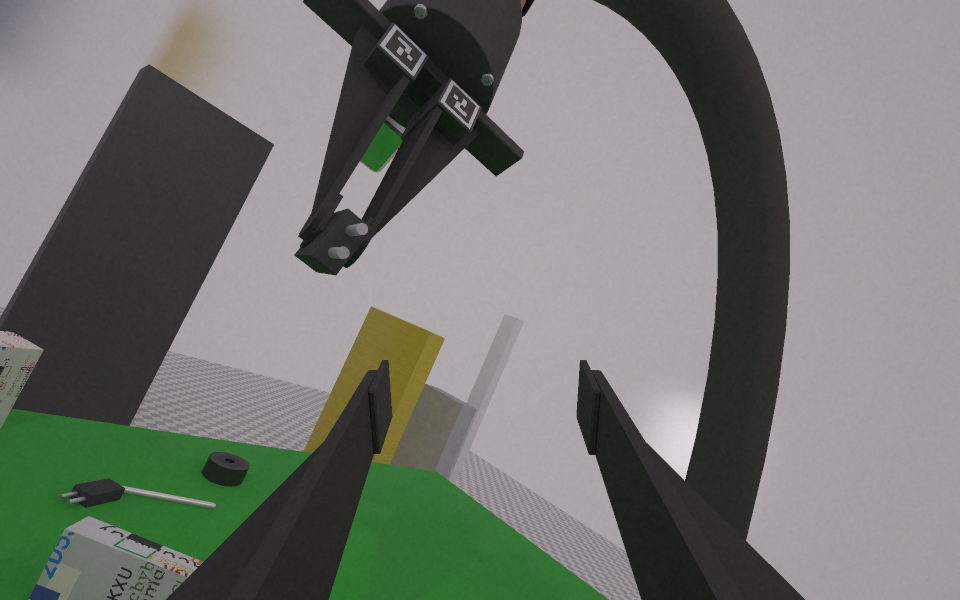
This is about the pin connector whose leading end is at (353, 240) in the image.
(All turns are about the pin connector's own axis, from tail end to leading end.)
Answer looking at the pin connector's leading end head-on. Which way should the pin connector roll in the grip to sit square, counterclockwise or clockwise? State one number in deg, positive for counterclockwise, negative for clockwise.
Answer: 4
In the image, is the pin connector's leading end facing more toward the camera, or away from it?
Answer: Toward
